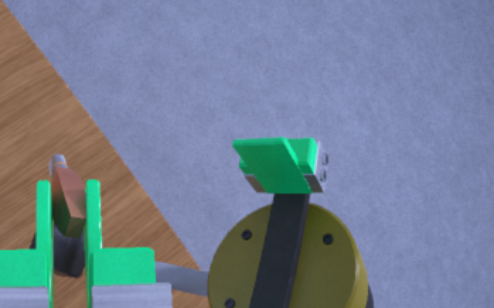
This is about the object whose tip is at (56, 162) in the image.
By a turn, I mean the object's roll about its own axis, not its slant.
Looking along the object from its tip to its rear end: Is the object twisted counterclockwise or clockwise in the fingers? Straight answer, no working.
counterclockwise
